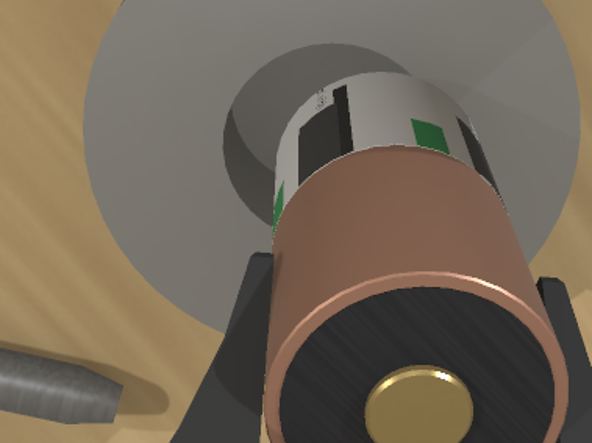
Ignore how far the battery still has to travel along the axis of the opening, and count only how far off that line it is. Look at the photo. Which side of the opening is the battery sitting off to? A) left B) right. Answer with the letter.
B

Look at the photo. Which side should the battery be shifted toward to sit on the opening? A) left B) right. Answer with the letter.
A

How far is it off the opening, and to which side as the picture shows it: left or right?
5.7 mm to the right

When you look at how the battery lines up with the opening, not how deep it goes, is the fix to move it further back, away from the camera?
No

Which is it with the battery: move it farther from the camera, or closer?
Move it closer to the camera, 1.0 mm.
